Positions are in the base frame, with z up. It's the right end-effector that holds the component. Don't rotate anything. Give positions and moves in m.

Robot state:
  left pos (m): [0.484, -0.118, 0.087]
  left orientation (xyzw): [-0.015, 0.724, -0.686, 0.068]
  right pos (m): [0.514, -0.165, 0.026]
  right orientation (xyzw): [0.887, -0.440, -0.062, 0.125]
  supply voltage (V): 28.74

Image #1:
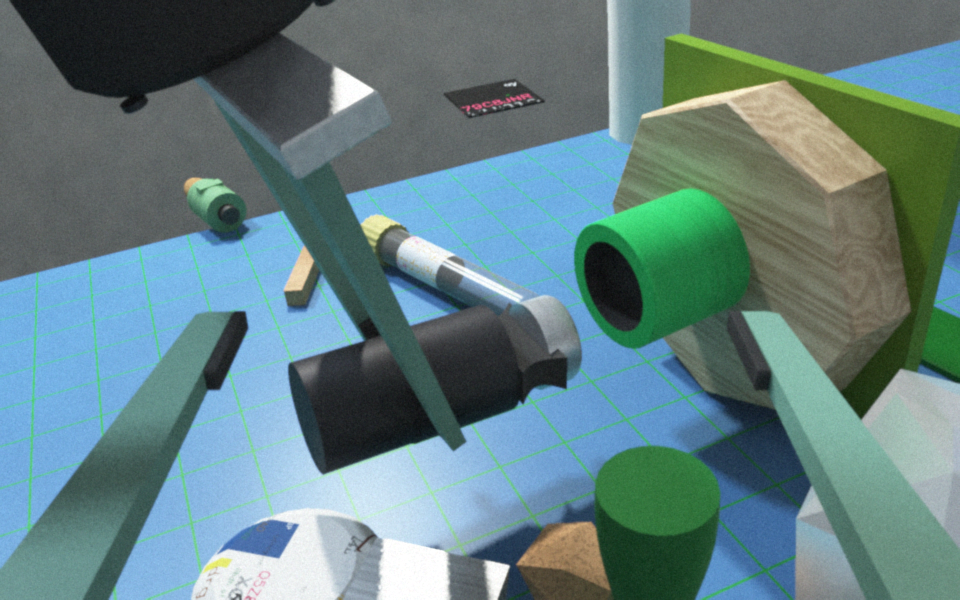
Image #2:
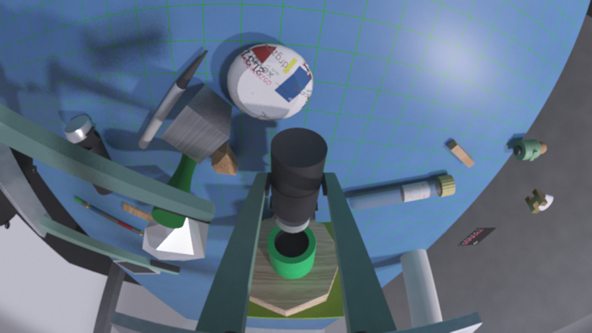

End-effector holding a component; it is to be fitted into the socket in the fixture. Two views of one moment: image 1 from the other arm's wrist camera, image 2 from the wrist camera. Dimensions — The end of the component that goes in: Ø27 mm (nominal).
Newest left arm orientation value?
[-0.015, 0.724, -0.686, 0.068]

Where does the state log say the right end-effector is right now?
[0.514, -0.165, 0.026]

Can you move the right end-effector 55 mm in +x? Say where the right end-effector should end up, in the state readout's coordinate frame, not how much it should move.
[0.569, -0.165, 0.026]
